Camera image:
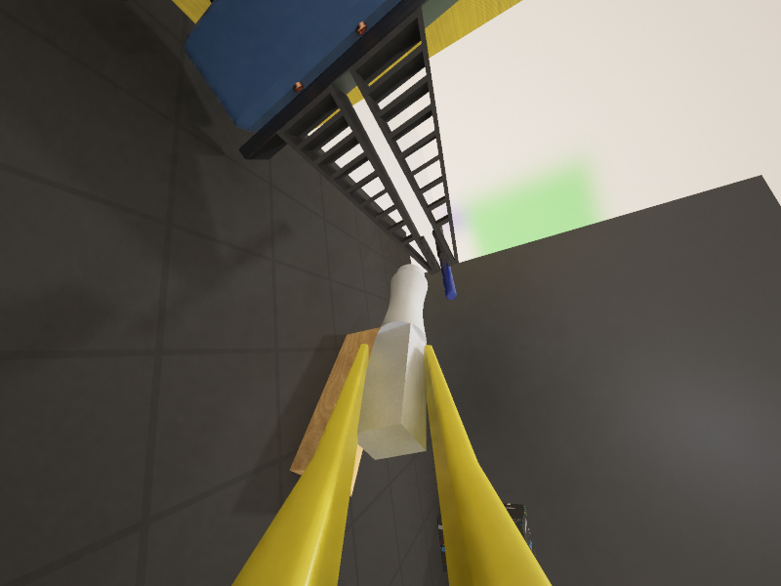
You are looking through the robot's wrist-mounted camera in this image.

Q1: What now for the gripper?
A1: Tilt the gripped attachment's rear end 3.1 degrees to the right and 4.1 degrees further from the camera, pivoting on its leading end. Shift the gripped attachment 18.6 mm to the right and 19.1 mm further from the camera. Then slide it straight on.
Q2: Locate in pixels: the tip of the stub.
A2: (451, 296)
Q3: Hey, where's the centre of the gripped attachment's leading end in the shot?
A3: (410, 276)
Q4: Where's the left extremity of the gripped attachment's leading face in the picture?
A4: (396, 278)
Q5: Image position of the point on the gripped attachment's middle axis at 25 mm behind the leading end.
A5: (405, 308)
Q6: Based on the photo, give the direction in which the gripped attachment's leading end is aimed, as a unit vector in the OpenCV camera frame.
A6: [0.13, -0.54, 0.83]
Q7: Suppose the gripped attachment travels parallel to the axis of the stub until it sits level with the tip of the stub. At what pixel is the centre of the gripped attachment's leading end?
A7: (410, 269)
